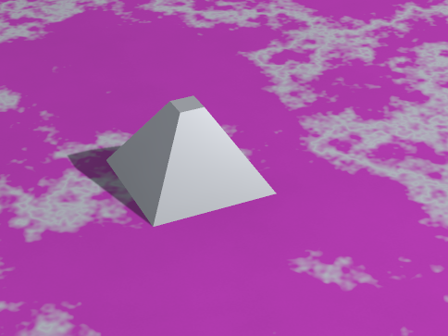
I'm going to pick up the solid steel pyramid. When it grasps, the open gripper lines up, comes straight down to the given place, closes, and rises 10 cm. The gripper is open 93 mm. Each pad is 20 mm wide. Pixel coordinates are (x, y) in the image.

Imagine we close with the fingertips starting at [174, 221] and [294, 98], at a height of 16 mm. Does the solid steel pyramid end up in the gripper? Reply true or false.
false
